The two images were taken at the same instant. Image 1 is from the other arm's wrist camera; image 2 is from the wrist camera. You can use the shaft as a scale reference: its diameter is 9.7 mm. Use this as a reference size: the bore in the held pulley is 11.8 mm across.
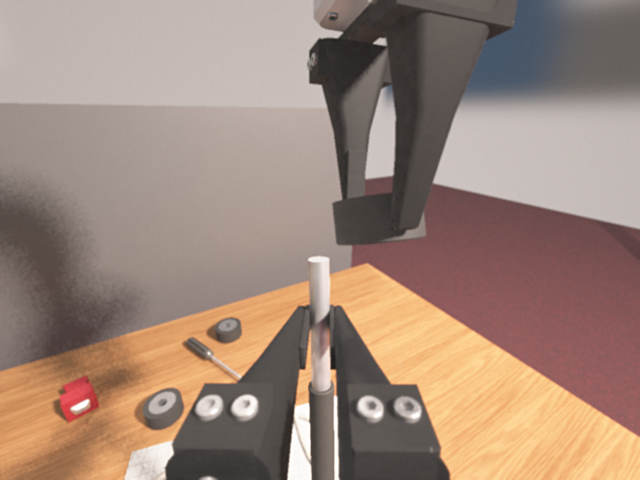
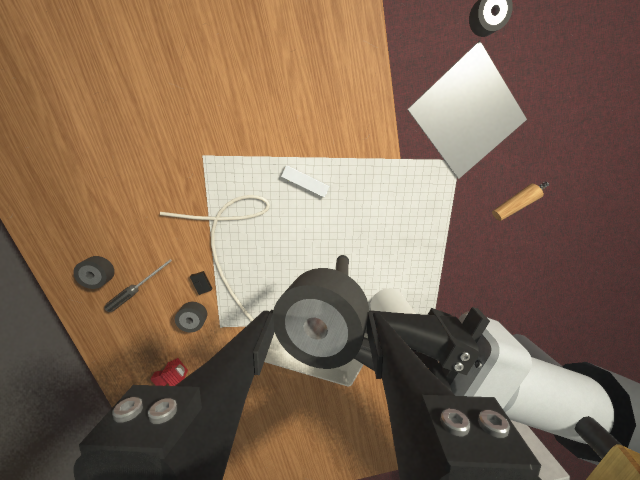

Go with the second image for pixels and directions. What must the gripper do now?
Tilt the held pulley's tail end 10 degrees to the right and 3 degrees toward the viewer, pivoting on its leading end. Shift the held pulley 6.6 mm to the right and 33.3 mm away from the viewer. Then slide it straight on.
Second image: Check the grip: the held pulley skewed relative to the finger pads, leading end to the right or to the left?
right
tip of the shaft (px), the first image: (318, 259)
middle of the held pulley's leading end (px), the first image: (379, 240)
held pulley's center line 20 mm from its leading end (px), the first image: (375, 201)
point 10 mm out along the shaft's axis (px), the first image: (318, 238)
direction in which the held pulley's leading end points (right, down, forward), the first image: [0.11, 0.99, 0.04]
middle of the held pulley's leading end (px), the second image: (327, 305)
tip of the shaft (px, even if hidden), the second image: (333, 353)
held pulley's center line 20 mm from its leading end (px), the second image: (316, 327)
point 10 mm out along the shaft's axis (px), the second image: (332, 365)
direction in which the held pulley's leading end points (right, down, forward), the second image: [0.29, -0.29, 0.91]
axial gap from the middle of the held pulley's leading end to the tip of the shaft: 5.6 mm
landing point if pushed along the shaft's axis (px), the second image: (328, 301)
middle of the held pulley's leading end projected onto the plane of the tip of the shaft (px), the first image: (379, 251)
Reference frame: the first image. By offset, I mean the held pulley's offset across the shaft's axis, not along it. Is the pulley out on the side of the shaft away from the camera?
Yes
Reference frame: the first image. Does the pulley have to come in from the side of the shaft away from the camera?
Yes
